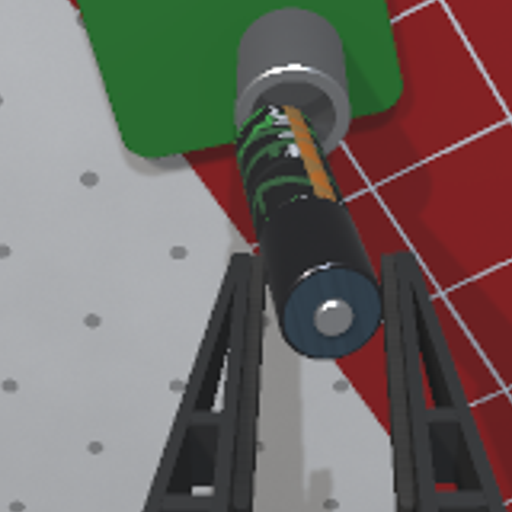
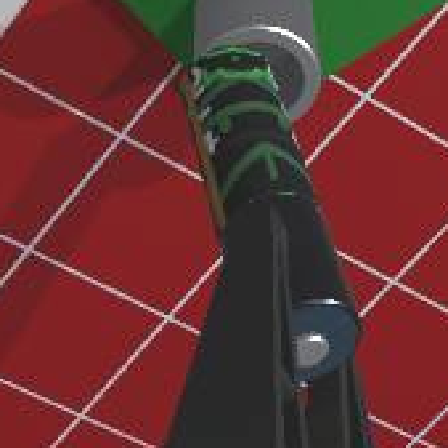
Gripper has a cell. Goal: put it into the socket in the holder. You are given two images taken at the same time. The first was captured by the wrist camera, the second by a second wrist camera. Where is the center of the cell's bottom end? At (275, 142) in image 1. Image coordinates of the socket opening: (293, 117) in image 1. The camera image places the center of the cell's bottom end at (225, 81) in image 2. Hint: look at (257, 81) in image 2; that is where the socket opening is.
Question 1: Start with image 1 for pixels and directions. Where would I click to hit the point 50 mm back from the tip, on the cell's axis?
(332, 314)
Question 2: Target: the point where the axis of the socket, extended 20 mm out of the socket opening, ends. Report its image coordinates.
(296, 189)
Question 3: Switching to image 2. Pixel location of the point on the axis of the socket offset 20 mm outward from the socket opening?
(261, 165)
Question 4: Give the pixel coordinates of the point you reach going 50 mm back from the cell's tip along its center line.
(306, 345)
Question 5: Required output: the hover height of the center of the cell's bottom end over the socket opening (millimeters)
1 mm
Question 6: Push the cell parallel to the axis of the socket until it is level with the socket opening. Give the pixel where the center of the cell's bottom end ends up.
(225, 76)
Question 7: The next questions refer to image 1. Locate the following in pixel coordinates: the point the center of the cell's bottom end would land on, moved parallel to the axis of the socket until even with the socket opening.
(275, 137)
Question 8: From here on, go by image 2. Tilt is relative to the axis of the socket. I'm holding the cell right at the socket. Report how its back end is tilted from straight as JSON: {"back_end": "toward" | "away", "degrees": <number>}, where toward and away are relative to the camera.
{"back_end": "away", "degrees": 4}
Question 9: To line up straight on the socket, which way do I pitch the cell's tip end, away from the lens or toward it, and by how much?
Away from the lens, 4°
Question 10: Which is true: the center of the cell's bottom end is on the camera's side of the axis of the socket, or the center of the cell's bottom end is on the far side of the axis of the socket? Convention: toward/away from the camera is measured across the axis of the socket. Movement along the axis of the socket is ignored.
camera's side
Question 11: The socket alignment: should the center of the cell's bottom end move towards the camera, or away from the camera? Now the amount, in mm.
away, 1 mm
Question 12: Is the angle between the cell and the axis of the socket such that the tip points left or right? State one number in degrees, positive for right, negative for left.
-11
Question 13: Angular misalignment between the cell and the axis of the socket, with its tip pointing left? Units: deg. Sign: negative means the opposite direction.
+11
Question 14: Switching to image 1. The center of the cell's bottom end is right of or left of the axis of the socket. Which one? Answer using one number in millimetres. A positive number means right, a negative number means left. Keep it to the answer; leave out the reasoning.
-3
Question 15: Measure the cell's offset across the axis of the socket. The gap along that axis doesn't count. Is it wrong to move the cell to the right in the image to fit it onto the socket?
No
